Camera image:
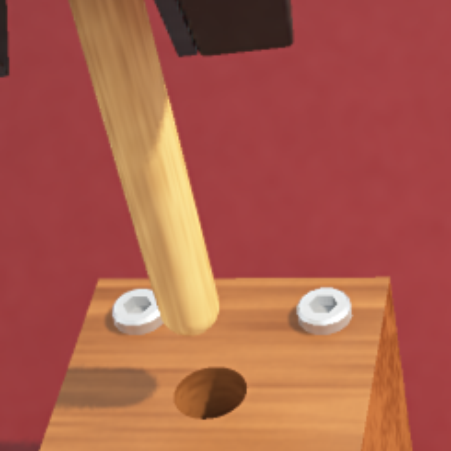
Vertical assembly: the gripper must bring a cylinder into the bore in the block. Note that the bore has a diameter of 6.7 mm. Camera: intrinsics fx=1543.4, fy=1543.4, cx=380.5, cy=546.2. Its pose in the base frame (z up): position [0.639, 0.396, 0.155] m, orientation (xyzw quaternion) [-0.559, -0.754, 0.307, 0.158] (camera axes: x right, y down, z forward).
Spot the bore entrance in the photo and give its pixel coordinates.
x=210, y=392
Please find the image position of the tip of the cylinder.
x=194, y=327
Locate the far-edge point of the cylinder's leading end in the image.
x=192, y=319
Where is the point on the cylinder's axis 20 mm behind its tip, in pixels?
x=142, y=134
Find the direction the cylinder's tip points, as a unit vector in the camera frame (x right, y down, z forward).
[0.11, 0.64, 0.76]
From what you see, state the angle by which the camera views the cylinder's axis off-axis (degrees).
50°
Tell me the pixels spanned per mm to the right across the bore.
11.1
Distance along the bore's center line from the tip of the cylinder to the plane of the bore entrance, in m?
0.0073 m
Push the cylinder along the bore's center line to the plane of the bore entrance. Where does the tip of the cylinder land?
x=210, y=387
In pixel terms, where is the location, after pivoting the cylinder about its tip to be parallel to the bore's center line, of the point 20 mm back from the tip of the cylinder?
x=143, y=134
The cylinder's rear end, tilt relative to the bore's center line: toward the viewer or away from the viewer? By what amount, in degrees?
0°
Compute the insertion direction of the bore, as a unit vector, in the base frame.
[0.00, 0.00, -1.00]
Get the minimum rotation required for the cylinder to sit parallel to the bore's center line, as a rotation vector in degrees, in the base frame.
[0, 0, 0]
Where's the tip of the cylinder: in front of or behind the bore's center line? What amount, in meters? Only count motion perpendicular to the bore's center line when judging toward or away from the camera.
Behind, 0.0006 m
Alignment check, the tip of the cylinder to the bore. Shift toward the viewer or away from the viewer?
Toward
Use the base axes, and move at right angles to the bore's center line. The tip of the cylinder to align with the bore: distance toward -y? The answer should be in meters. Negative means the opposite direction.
-0.0002
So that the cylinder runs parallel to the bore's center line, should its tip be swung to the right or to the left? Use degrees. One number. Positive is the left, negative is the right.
0
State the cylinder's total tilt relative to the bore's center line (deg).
0°
